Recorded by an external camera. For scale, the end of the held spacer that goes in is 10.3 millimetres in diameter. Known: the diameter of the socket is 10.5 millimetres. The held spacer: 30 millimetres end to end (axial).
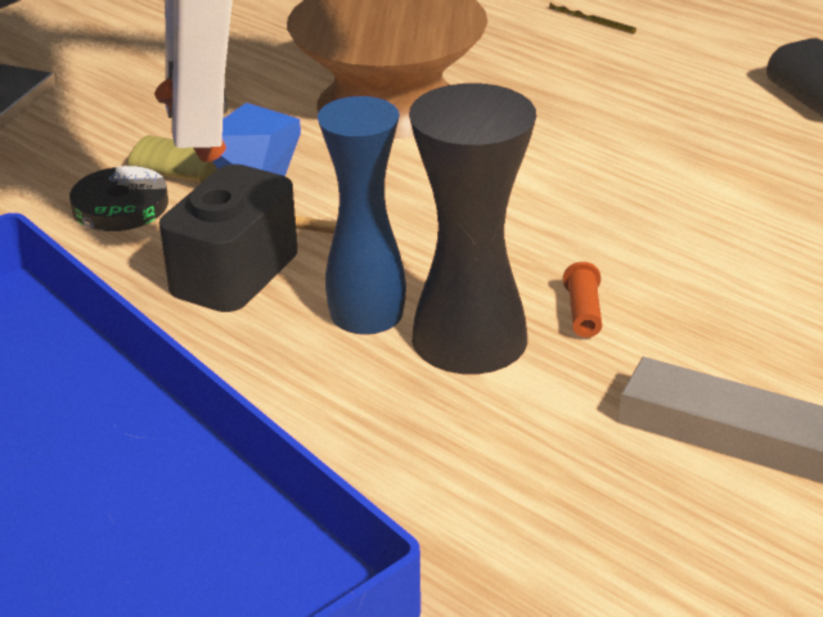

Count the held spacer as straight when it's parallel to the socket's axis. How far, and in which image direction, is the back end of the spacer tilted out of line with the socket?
22° to the left
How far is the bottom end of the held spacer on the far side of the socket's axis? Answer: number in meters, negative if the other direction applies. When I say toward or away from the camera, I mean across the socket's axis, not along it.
-0.005
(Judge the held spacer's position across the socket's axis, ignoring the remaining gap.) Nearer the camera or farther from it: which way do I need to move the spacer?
Farther from it.
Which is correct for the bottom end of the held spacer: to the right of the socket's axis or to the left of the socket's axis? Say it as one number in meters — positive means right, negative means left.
0.001
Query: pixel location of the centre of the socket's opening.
(216, 196)
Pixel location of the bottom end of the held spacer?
(212, 152)
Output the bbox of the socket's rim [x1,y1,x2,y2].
[201, 189, 230, 204]
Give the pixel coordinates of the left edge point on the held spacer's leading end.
(199, 158)
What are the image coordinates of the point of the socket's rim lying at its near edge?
(217, 204)
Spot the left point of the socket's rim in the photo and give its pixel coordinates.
(201, 198)
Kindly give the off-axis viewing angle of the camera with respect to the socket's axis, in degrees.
58°
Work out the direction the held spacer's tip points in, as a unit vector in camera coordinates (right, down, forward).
[0.37, 0.69, 0.62]
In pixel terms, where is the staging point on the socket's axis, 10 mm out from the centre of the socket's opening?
(213, 173)
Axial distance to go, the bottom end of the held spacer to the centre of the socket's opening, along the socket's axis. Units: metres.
0.021 m
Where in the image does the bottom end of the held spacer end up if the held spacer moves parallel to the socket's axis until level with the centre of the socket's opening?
(218, 203)
